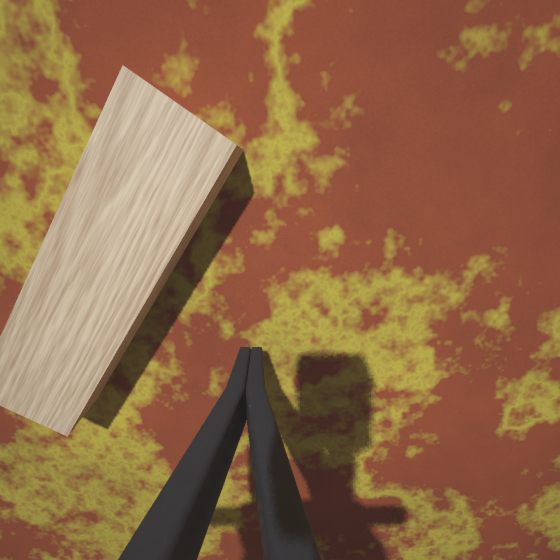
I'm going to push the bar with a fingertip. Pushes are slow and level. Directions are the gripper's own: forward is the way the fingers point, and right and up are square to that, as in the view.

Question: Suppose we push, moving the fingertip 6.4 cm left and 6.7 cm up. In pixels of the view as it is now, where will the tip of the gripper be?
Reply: (54, 191)

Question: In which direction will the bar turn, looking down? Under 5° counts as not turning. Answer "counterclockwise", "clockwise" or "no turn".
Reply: counterclockwise
